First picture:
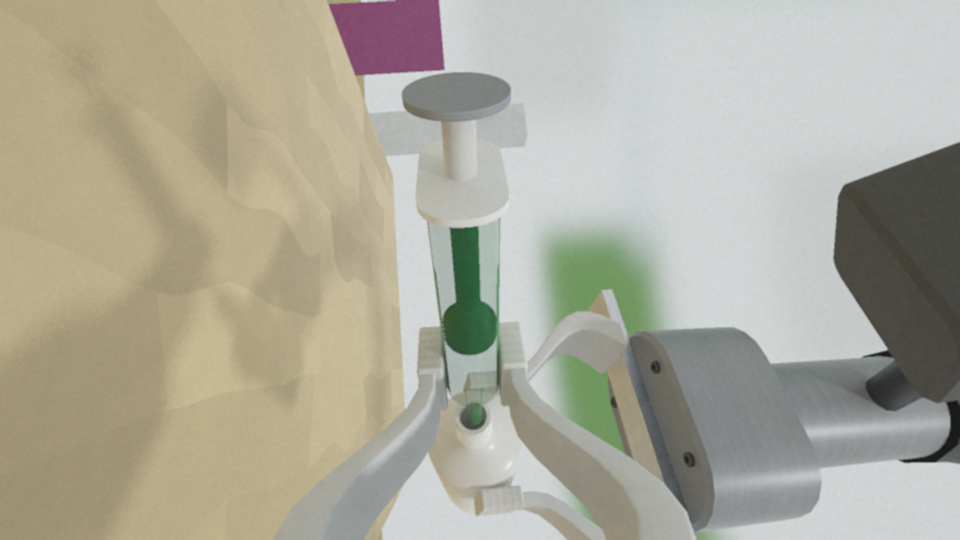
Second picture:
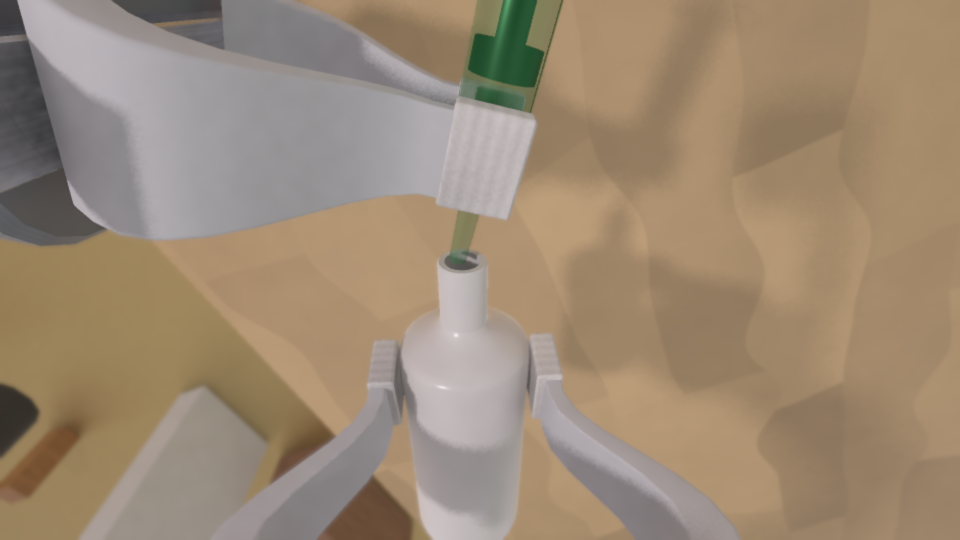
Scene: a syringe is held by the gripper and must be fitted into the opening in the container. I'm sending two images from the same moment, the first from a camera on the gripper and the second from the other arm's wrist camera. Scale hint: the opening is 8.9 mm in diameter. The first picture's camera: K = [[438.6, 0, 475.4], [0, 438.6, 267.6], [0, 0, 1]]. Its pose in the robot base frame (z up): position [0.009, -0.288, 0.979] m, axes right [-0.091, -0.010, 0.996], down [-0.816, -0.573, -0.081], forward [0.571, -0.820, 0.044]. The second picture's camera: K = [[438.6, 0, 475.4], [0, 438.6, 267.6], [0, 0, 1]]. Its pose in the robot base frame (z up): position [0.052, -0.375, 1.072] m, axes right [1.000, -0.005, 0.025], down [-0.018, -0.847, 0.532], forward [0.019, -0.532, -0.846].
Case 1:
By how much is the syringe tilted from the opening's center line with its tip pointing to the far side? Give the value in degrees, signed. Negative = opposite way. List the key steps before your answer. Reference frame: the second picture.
If it were straight, the syringe would be seen about 59° from end-on
It's seen about 59° from end-on
Its tail end leans 59 - 59 = 0°
Answer: 0
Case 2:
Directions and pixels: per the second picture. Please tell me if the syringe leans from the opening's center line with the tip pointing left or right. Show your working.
Tip at (457, 259)
50 mm back along its center line: (513, 28)
If it were straight, that would be at (449, 20)
The difference has a component of 63.5 px right
At about 5.54 px/mm, that's 63.5 / 5.54 = 11.5 mm
Its tail end leans asin(11.5 / 50) = 13° that way, so its tip points left
Answer: left
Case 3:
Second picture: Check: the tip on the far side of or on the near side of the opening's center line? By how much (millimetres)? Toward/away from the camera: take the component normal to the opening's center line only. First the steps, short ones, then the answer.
The second picture: tip at (457, 259), opening at (462, 260)
The first picture: tip at (475, 419), opening at (473, 415)
Let g be the gap along the axis, d the offset away from the second picture's camera, and s the offset to the right in the second picture
s ≈ -1.2 mm
In the second picture it looks 0.2 mm out along the axis: 0.86 g + 0.51 d = 0.2
In the first picture it looks 0.6 mm across the axis (right is positive): -1.0 d - 0.03 s = 0.6
Solving: g = 0.6 mm, d = -0.6 mm
Answer: near side, 0.6 mm
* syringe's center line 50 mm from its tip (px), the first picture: (468, 311)
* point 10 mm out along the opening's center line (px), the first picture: (472, 406)
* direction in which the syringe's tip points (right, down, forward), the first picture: [0.03, 0.75, 0.67]
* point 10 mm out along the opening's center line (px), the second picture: (461, 223)
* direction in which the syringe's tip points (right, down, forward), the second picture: [-0.22, 0.83, 0.52]
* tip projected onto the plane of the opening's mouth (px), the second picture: (457, 261)
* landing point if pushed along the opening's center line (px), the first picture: (475, 419)
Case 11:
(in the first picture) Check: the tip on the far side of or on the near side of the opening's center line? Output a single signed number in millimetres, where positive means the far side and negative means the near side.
-1.2
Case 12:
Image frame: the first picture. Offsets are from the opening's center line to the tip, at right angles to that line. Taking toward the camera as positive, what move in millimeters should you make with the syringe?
-1.2 mm
